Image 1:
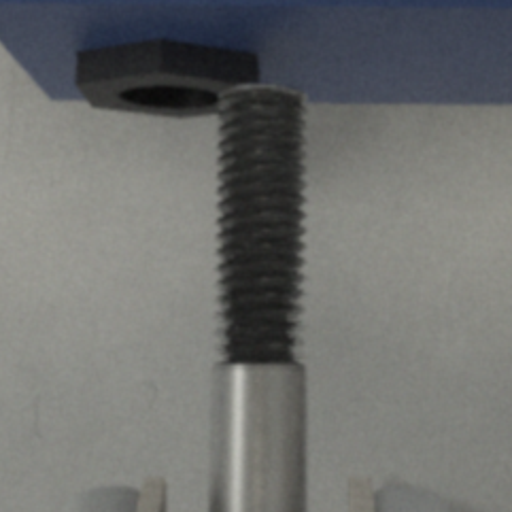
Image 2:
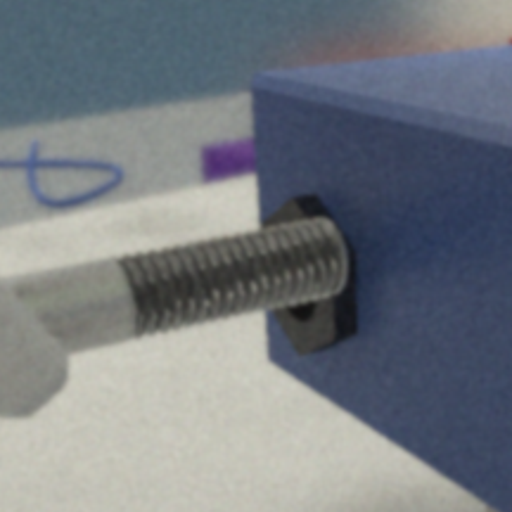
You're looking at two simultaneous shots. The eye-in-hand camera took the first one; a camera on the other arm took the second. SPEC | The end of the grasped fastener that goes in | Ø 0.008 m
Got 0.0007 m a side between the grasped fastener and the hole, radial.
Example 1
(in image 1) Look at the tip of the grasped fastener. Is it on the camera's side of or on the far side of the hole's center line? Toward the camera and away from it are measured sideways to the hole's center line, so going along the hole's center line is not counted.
camera's side
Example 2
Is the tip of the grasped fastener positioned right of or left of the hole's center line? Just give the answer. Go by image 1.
right
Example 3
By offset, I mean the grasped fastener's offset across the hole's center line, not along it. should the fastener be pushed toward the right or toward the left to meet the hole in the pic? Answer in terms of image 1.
toward the left
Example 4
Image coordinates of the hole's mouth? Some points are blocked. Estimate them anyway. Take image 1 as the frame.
[170, 97]
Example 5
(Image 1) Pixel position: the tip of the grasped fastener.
[262, 92]
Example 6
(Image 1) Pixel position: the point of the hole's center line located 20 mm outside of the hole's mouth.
[161, 325]
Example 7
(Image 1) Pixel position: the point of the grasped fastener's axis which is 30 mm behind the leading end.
[258, 461]
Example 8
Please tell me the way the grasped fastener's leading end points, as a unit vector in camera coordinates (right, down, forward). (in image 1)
[0.00, -0.96, 0.29]
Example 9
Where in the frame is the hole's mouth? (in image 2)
[295, 280]
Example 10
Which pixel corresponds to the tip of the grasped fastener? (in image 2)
[329, 255]
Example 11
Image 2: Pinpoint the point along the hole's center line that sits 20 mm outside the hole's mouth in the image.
[125, 316]
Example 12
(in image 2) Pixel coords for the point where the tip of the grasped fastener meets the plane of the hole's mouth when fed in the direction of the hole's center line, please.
[334, 254]
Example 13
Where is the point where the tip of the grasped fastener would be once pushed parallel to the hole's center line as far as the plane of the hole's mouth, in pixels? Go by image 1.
[263, 85]
